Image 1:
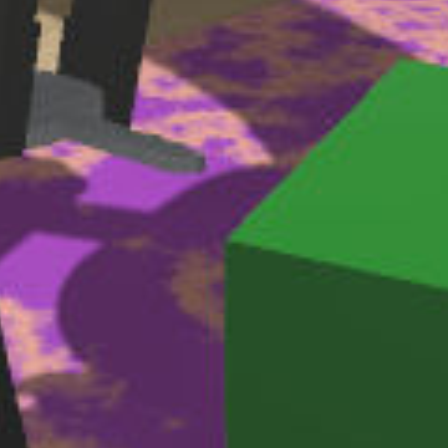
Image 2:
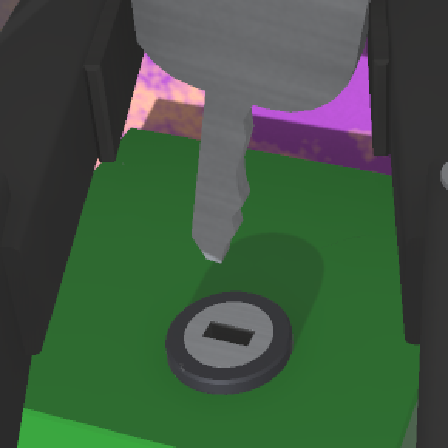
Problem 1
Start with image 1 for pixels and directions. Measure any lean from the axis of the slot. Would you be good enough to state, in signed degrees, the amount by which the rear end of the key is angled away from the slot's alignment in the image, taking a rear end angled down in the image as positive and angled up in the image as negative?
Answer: -4°
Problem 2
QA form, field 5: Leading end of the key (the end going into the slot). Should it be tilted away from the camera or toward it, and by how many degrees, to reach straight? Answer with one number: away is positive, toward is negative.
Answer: 9°
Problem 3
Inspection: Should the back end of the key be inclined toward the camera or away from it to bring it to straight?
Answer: The back end should be inclined 9° toward the camera.
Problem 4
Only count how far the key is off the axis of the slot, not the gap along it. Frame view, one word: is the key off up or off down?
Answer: up
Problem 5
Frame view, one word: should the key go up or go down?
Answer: down
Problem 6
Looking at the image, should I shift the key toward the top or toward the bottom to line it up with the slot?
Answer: Shift it toward the bottom of the image.
